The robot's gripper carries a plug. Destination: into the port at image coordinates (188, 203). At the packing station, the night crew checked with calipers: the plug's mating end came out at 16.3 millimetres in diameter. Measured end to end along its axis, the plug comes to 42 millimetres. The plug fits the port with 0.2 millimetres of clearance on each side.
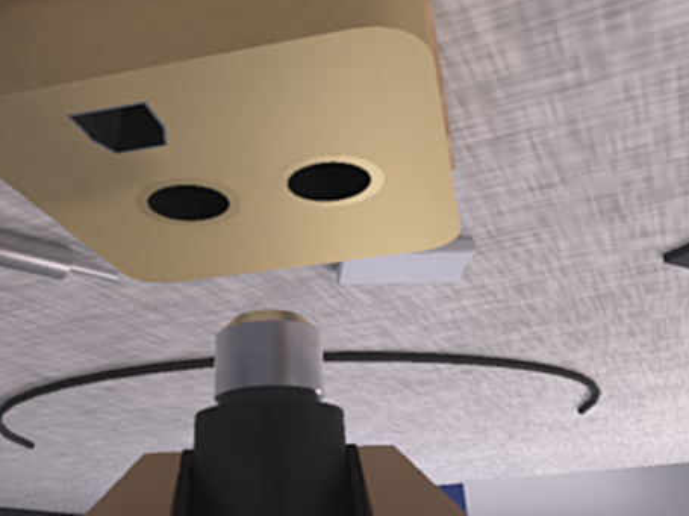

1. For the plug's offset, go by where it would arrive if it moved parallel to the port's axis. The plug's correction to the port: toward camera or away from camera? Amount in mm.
Away from camera, 23.9 mm.
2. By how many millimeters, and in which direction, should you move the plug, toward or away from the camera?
23.9 mm away from the camera
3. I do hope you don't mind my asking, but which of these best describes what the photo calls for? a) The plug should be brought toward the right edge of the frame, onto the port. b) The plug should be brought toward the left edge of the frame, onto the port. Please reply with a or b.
b
